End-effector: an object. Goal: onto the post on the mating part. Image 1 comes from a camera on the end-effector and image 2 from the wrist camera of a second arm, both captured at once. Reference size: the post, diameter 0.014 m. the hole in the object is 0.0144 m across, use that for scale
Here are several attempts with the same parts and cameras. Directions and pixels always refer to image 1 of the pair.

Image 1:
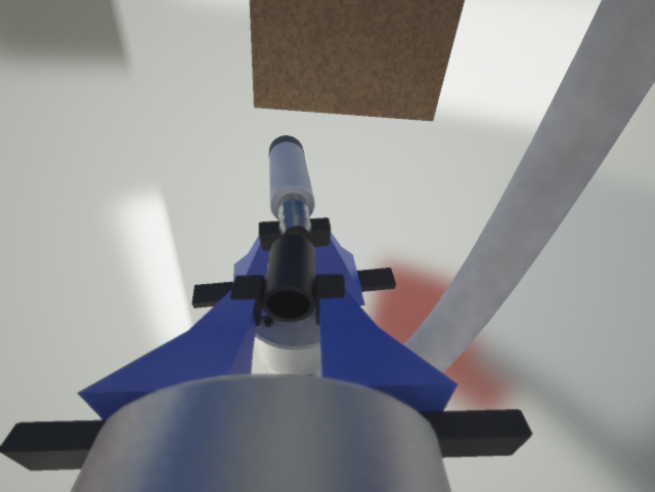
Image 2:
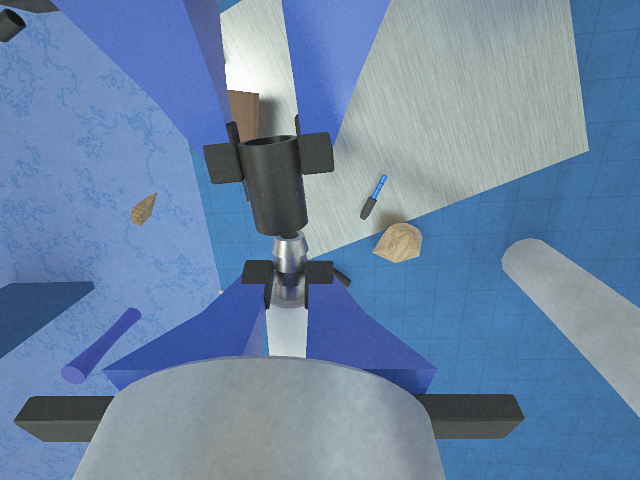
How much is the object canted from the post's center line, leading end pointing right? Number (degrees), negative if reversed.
7
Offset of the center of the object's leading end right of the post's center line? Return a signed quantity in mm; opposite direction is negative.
-2.0
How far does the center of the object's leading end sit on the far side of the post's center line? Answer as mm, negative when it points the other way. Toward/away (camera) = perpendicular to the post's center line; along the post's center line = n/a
3.5
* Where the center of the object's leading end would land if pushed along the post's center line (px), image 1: [292, 243]

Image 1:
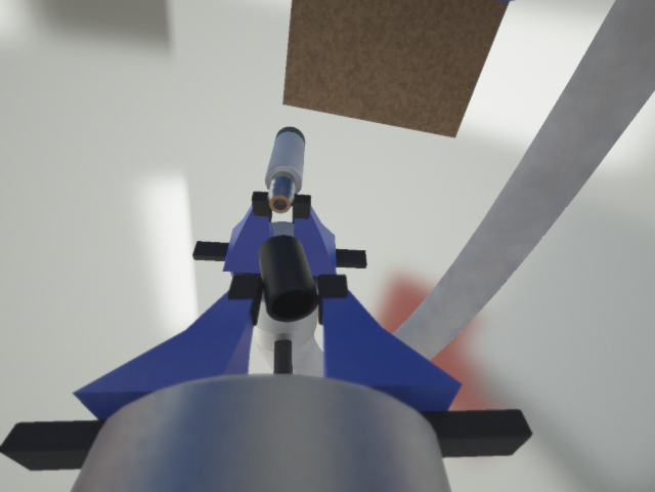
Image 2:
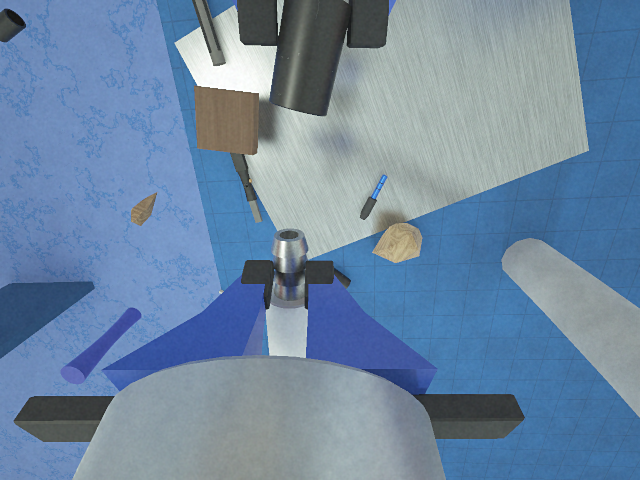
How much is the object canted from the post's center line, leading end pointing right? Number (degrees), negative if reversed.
-13
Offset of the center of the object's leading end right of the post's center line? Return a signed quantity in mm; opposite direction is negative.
3.6
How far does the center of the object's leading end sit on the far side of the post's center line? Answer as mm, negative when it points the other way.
-3.3
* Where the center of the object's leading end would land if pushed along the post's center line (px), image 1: [287, 200]

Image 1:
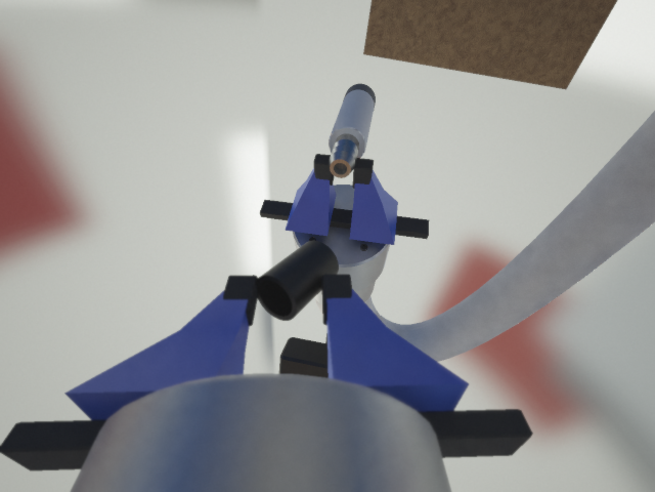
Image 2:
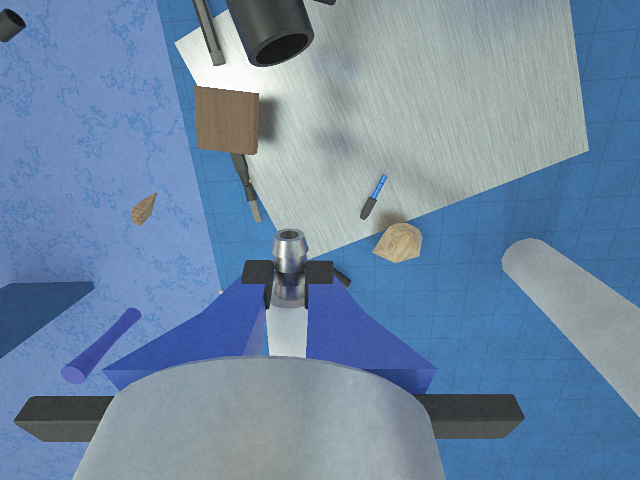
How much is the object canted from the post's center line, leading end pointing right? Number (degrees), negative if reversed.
24
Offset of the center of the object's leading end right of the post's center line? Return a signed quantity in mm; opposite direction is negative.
2.1
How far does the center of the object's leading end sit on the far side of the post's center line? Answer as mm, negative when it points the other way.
7.1
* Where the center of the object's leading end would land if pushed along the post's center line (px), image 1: [341, 181]
